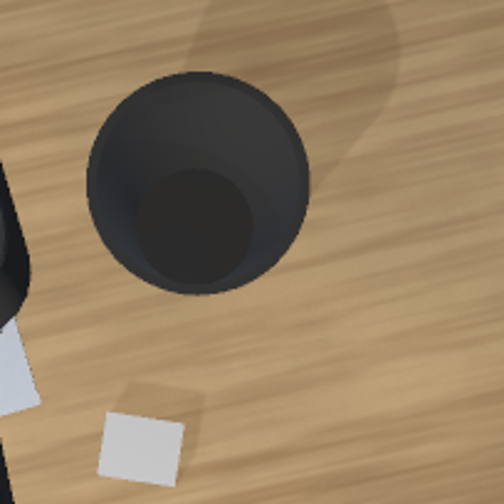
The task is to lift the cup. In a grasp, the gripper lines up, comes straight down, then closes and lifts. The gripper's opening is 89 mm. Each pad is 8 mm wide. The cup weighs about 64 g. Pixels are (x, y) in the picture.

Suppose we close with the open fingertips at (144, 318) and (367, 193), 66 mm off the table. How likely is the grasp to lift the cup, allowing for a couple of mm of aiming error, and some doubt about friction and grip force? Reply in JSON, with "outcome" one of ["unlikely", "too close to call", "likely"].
{"outcome": "too close to call"}
